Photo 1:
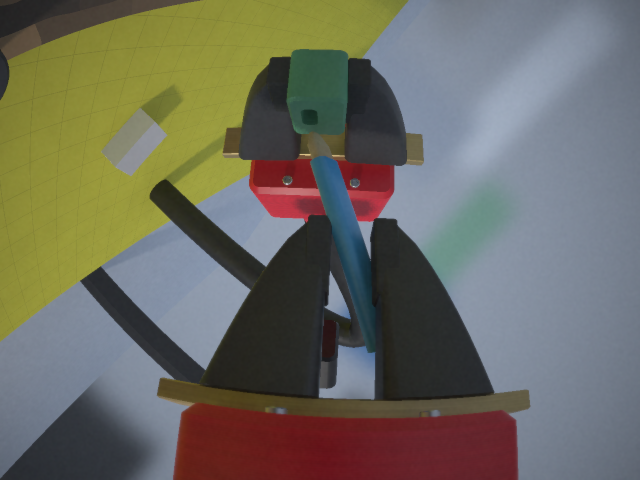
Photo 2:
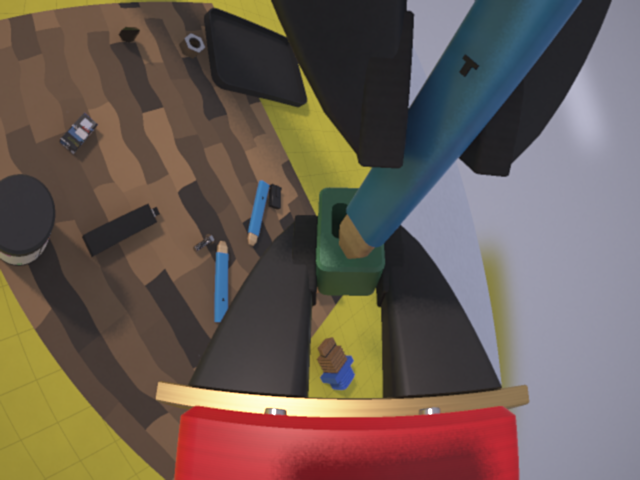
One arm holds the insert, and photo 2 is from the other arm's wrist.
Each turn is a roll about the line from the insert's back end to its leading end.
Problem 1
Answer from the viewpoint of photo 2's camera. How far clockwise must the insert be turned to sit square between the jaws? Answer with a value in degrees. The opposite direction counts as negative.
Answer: 31

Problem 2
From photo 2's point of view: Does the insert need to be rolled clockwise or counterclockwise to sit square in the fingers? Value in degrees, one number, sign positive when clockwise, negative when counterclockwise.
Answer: 31

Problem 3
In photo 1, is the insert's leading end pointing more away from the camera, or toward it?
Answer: away
